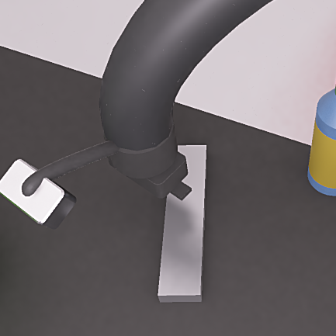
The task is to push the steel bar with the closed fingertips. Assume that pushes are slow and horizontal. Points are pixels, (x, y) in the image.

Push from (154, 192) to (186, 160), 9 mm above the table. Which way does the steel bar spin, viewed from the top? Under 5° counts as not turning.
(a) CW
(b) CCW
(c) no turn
a
